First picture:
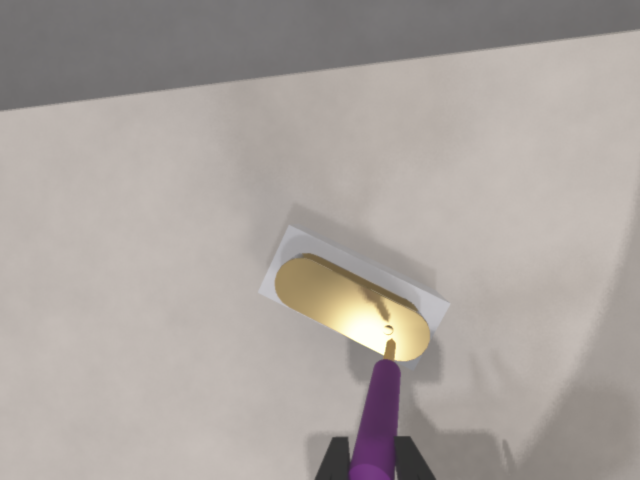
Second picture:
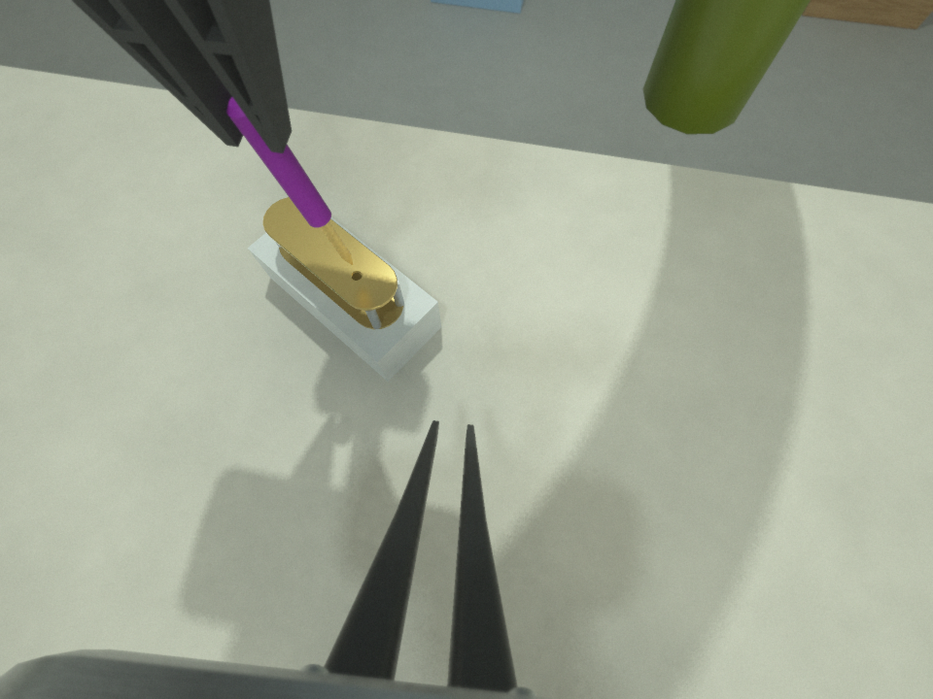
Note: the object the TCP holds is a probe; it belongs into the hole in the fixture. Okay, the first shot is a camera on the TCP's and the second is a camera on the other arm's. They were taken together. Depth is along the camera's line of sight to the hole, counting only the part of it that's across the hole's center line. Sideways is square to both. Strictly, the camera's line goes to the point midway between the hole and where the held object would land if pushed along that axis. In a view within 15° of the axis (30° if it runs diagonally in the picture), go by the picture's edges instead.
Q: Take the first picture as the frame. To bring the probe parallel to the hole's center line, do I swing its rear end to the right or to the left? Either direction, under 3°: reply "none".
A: right
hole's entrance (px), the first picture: (388, 330)
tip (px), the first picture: (391, 338)
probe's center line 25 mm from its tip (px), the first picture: (388, 360)
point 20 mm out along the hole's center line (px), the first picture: (392, 345)
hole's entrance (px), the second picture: (356, 275)
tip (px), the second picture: (352, 264)
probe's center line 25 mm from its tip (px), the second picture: (330, 232)
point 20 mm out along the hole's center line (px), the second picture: (347, 253)
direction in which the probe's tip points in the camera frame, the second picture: [0.17, 0.40, 0.90]
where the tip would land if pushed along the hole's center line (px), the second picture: (357, 276)
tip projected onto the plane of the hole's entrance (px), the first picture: (389, 330)
